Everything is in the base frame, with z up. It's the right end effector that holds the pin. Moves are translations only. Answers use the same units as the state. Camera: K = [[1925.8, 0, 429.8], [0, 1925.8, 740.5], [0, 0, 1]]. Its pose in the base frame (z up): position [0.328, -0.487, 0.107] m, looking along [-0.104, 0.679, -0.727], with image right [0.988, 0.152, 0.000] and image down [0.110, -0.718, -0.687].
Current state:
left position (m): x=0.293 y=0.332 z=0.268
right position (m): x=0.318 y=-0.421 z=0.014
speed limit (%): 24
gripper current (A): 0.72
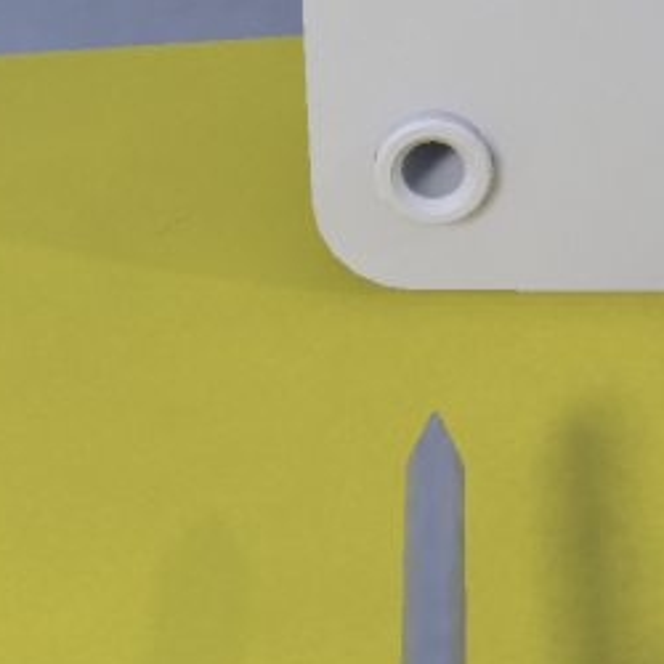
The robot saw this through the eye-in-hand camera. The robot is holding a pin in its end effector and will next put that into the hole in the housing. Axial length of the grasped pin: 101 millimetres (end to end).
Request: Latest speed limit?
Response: 24%

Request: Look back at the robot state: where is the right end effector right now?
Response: x=0.318 y=-0.421 z=0.014

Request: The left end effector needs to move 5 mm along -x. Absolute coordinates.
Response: x=0.288 y=0.332 z=0.268
